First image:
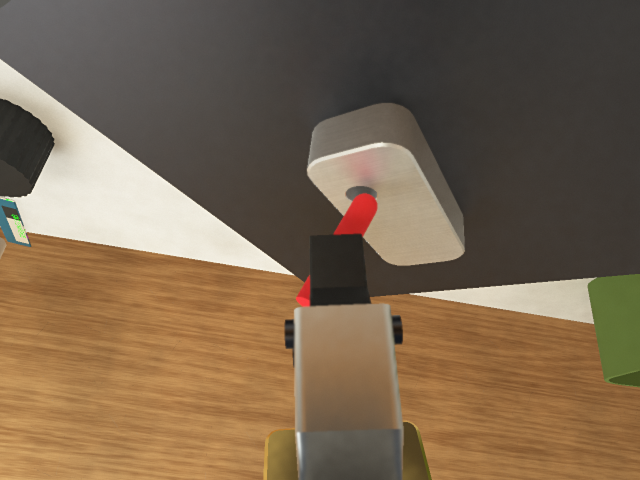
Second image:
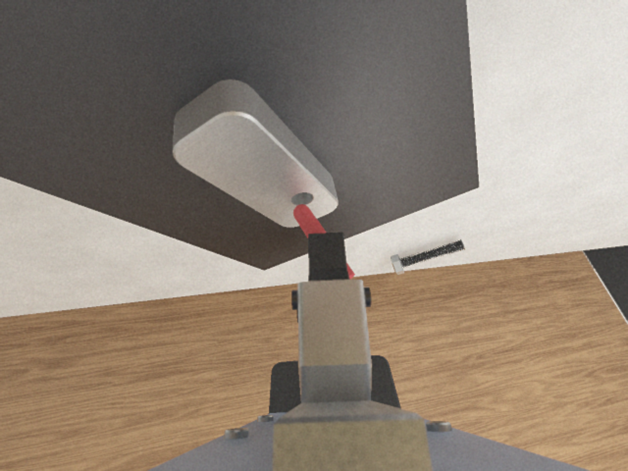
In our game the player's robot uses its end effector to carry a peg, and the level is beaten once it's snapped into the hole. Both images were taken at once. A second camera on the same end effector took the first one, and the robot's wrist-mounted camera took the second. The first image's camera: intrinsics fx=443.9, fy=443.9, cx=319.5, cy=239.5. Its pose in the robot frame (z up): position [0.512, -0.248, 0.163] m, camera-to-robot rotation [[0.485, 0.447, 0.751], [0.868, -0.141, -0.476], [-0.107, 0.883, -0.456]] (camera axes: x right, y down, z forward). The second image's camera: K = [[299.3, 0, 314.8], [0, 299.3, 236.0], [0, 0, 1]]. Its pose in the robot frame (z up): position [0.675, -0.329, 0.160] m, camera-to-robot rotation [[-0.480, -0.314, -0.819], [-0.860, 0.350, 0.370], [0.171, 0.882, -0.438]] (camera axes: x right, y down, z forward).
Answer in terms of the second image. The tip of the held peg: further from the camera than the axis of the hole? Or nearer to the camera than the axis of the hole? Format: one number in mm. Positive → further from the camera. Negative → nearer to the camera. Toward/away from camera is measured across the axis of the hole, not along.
1.8
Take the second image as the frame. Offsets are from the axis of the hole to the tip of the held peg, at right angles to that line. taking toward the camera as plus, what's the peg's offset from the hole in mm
-1.8 mm
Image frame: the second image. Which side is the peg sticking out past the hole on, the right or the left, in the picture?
left
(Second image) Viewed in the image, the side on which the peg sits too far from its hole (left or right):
Left
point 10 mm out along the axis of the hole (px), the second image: (306,223)
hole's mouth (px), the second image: (302,199)
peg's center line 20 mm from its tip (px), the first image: (332,262)
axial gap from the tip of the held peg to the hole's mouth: 1.6 mm
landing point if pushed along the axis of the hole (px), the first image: (370,191)
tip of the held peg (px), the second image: (297,206)
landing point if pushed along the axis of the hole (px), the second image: (297,203)
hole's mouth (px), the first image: (361,195)
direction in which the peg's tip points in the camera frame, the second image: [-0.52, -0.77, 0.36]
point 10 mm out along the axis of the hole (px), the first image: (358,230)
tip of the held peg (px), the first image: (369,197)
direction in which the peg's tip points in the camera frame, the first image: [0.46, -0.78, 0.43]
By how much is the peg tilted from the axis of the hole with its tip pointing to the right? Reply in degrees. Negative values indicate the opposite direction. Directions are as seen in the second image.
-21.5
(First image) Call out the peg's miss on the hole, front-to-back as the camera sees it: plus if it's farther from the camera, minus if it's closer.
-1.8 mm
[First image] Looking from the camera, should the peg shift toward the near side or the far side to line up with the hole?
Far side
